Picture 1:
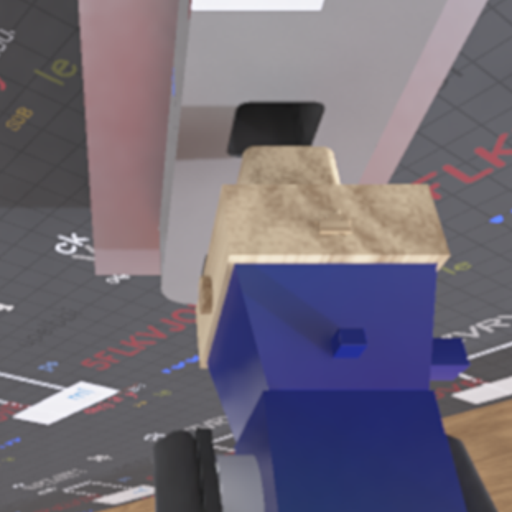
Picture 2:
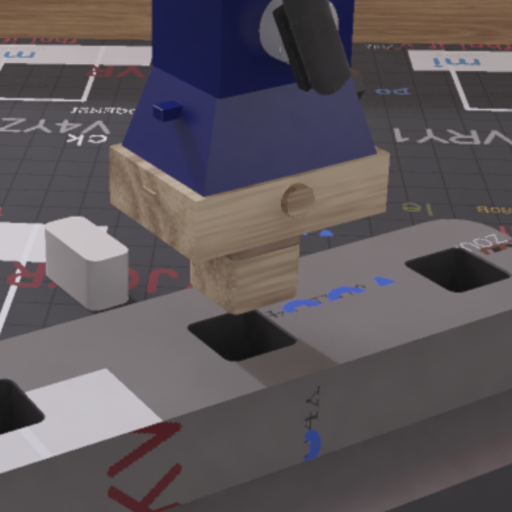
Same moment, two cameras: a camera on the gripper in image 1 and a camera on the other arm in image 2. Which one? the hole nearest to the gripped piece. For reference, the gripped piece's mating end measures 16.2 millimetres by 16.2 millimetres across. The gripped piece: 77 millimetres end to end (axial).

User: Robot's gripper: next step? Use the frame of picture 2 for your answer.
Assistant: It's lined up and straight, so push it straight in.

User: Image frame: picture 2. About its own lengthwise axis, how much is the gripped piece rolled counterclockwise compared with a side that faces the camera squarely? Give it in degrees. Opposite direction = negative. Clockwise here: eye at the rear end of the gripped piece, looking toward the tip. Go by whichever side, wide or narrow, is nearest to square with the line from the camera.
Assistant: 36

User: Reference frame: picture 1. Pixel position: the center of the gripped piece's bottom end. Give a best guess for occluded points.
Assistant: x=280, y=171

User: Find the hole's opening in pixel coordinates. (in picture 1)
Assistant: x=273, y=131

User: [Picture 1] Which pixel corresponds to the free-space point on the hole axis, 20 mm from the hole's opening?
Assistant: x=288, y=215

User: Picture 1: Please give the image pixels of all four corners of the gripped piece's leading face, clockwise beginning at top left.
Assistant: x=246, y=146, x=331, y=146, x=312, y=194, x=234, y=194

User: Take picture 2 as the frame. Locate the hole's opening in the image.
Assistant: x=241, y=333

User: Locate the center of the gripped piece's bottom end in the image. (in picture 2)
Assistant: x=242, y=290

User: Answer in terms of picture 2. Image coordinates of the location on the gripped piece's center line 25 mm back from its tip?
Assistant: x=246, y=175

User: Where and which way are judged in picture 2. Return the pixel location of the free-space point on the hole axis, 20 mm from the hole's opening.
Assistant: x=244, y=245

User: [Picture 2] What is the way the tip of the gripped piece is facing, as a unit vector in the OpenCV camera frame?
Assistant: [0.04, 0.92, 0.38]

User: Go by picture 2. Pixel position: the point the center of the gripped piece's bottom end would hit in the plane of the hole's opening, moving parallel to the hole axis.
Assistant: x=241, y=333

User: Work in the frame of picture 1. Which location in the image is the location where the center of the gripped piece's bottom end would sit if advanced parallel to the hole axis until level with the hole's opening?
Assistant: x=273, y=131
